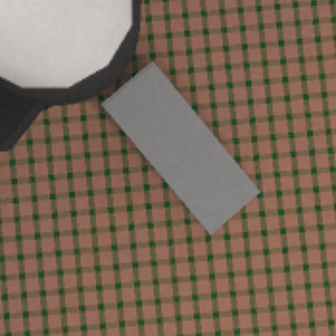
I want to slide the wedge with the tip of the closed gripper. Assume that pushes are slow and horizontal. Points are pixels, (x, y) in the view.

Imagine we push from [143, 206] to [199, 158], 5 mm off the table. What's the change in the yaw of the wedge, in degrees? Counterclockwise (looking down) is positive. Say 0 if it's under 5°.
38
